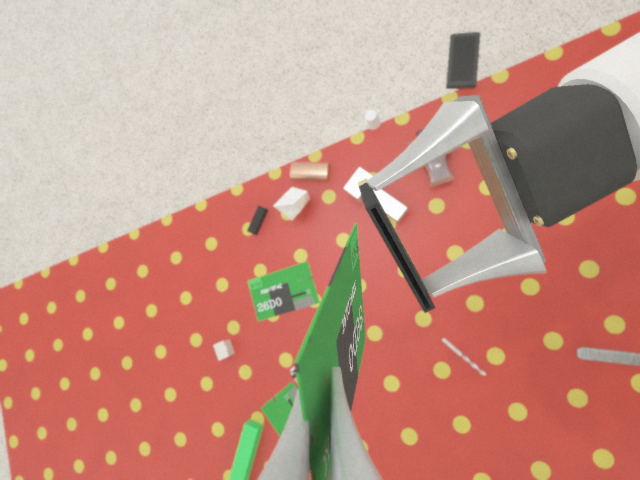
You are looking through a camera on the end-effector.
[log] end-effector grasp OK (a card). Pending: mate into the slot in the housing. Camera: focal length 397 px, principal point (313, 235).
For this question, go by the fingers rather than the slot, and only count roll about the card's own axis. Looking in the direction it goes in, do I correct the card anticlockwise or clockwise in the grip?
clockwise
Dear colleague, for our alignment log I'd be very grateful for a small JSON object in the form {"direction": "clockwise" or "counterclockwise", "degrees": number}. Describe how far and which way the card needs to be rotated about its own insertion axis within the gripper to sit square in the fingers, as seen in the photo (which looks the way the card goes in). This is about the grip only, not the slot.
{"direction": "clockwise", "degrees": 6}
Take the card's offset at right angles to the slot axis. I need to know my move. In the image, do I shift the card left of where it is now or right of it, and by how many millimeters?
Right of it, 19.7 mm
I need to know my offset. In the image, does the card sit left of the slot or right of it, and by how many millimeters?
Left of it, 19.7 mm
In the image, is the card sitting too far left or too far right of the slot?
Left
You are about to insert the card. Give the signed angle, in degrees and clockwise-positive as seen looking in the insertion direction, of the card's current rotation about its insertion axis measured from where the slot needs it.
+24°
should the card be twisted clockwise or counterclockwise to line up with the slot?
counterclockwise
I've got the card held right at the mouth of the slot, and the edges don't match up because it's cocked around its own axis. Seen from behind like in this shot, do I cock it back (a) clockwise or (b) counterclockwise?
b
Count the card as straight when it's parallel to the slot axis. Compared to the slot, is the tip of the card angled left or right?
Right.
